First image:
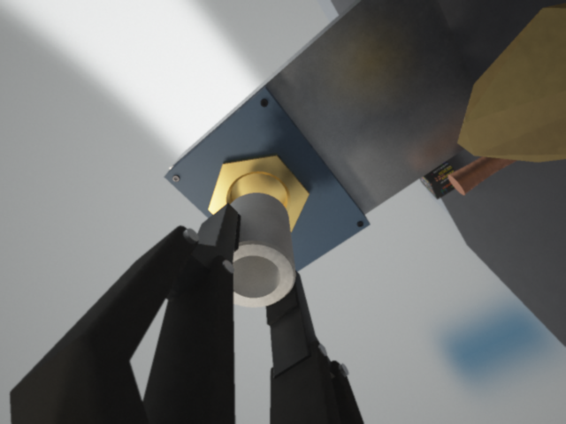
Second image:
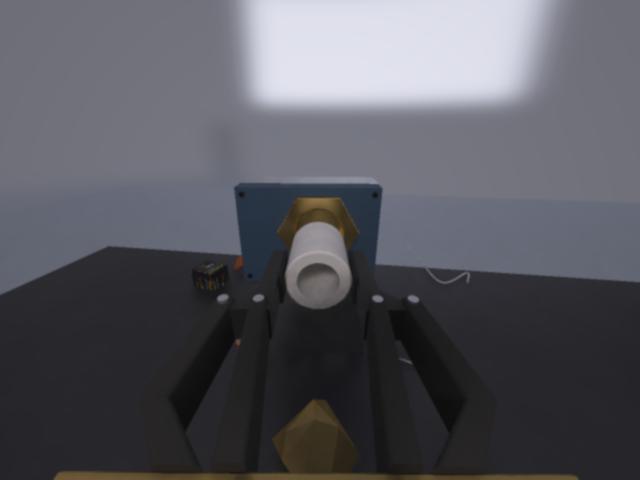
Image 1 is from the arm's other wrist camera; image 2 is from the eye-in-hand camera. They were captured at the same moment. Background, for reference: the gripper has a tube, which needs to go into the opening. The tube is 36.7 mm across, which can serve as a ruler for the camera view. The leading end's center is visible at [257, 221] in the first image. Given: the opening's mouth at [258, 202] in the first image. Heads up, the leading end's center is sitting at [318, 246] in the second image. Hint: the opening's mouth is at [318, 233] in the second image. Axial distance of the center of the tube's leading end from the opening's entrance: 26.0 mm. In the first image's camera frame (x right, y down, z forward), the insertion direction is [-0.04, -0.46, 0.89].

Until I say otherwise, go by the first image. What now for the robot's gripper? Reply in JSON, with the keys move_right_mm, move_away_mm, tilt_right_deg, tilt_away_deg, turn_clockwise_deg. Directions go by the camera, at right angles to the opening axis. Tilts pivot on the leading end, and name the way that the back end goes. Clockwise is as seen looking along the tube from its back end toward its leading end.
{"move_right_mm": 0.1, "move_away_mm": 0.1, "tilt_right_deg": 0, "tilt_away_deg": 0, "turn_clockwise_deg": 0}
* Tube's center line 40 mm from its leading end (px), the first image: [254, 265]
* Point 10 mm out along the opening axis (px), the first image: [258, 209]
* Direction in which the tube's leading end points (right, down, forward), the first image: [-0.04, -0.46, 0.89]
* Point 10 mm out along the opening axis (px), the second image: [318, 238]
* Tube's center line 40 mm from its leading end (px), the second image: [318, 274]
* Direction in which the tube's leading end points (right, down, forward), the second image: [0.00, -0.37, 0.93]
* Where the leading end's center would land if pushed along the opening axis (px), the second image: [318, 233]
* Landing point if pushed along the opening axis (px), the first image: [258, 201]
